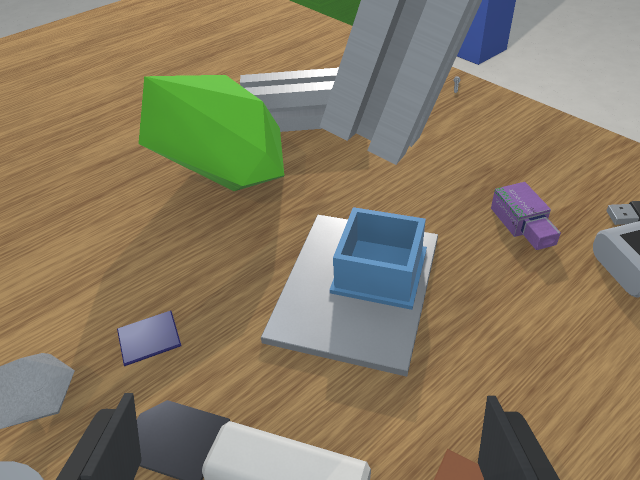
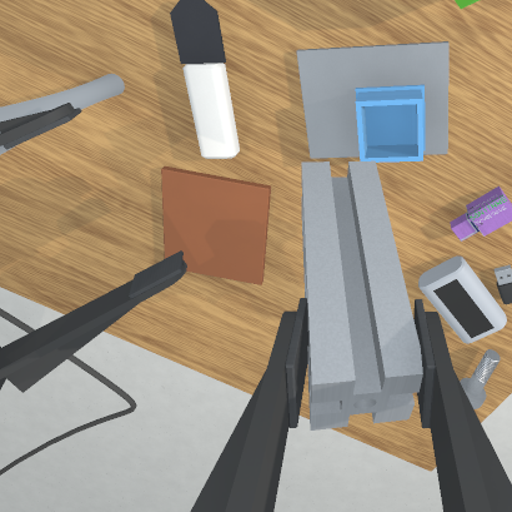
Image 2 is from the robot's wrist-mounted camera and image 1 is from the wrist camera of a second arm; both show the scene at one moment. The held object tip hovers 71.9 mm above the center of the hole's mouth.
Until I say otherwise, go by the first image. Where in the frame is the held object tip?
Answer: (371, 132)
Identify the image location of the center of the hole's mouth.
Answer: (380, 237)
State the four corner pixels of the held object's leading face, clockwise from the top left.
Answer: (319, 126), (350, 104), (419, 137), (396, 165)
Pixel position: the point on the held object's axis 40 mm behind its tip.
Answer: (414, 24)
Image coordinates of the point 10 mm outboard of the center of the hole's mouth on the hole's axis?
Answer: (381, 222)
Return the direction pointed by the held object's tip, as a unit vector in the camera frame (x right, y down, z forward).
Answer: [-0.29, 0.76, 0.59]
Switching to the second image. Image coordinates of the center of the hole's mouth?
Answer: (390, 132)
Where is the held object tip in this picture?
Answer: (337, 188)
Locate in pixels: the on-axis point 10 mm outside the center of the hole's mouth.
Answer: (389, 138)
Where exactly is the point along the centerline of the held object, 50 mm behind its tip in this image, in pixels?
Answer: (350, 287)
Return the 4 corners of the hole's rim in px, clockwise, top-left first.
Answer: (361, 106), (417, 104), (418, 156), (364, 158)
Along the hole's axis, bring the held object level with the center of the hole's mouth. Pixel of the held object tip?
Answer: (354, 132)
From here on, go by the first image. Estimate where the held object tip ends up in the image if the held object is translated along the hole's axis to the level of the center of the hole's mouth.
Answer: (369, 267)
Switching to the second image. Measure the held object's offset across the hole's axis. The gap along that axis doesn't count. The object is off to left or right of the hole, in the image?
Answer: Left
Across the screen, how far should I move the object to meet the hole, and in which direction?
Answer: 20 mm to the right
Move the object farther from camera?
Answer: No
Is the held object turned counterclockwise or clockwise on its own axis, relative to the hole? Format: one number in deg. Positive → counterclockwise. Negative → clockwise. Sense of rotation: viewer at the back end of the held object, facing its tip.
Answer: -9
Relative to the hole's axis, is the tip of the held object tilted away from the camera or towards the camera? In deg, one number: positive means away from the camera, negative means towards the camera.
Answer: -14
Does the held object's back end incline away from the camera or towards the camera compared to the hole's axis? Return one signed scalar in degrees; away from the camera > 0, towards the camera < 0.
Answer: 14
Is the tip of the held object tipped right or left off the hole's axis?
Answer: left
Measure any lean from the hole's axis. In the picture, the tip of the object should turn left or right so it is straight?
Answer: right
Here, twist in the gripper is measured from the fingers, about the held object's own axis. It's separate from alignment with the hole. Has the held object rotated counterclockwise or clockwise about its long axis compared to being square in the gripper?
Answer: clockwise
